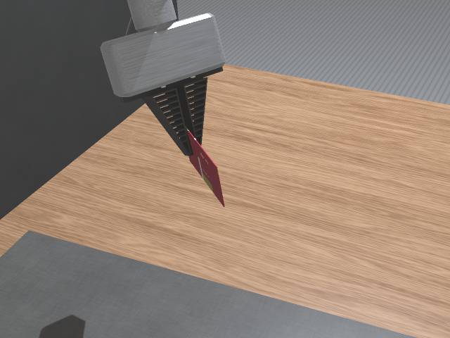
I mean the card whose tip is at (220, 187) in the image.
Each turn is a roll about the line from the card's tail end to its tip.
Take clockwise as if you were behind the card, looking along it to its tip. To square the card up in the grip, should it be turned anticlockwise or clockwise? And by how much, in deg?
8° anticlockwise
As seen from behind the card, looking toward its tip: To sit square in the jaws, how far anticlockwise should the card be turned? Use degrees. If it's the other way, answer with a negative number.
+8
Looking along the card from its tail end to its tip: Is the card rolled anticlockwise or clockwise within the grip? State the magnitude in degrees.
8° clockwise
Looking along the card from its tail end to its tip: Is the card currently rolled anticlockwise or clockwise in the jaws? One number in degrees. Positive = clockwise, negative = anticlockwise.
+8
